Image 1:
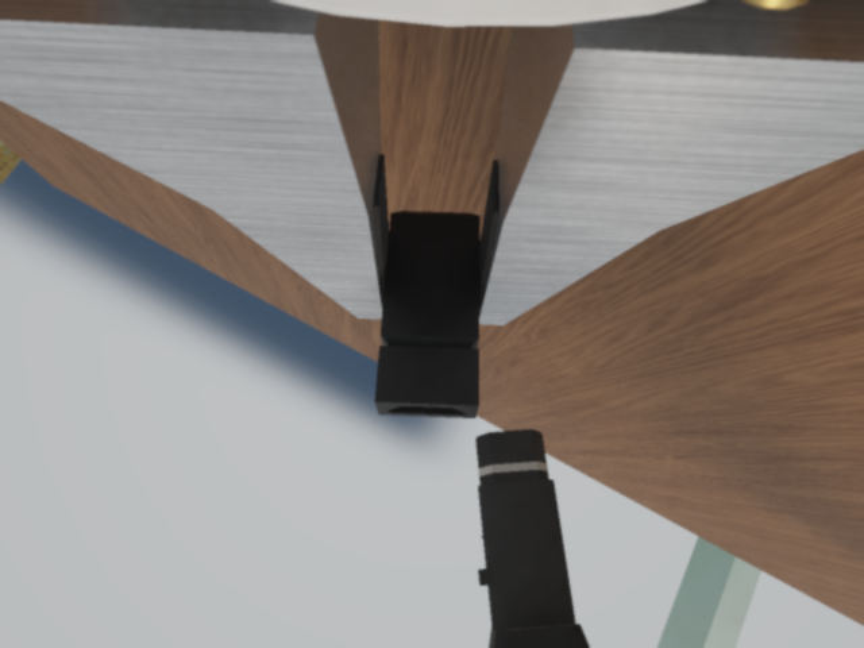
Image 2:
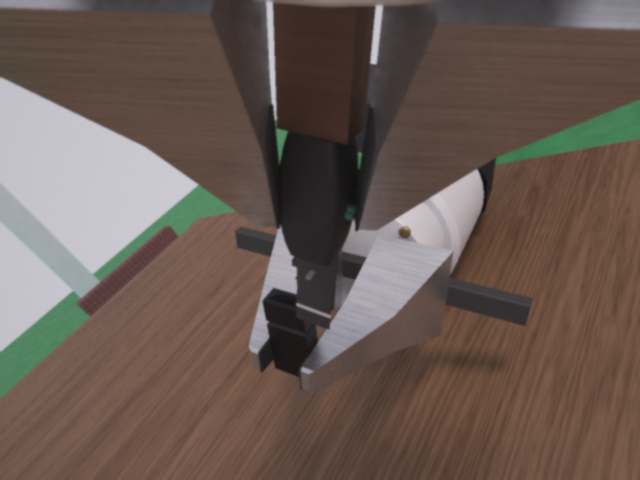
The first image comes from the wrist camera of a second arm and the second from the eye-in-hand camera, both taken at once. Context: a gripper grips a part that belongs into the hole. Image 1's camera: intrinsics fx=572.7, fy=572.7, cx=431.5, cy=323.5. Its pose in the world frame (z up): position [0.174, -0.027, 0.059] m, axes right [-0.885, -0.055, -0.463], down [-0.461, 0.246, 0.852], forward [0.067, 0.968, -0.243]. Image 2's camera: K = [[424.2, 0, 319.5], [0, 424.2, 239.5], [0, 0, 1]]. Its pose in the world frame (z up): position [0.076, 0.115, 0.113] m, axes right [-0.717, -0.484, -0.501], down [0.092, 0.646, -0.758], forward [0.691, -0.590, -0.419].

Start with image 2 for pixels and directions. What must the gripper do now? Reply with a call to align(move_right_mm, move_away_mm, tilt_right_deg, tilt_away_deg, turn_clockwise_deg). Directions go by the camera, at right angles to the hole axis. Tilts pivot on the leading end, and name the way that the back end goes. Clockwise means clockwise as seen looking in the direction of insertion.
align(-7.1, 11.7, -5, 4, 1)
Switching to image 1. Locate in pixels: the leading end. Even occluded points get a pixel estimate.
[509, 432]
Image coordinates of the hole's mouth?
[427, 410]
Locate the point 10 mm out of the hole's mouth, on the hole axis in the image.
[423, 482]
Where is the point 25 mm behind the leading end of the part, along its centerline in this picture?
[533, 618]
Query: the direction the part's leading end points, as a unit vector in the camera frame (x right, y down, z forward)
[-0.07, -0.91, 0.41]
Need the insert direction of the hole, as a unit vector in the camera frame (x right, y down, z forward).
[0.04, -0.91, 0.41]
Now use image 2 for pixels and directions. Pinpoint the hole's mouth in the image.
[287, 299]
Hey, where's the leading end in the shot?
[314, 320]
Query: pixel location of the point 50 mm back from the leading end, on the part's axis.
[319, 157]
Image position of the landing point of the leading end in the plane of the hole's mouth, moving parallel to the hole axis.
[315, 324]
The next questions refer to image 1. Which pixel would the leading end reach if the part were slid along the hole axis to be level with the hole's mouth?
[509, 424]
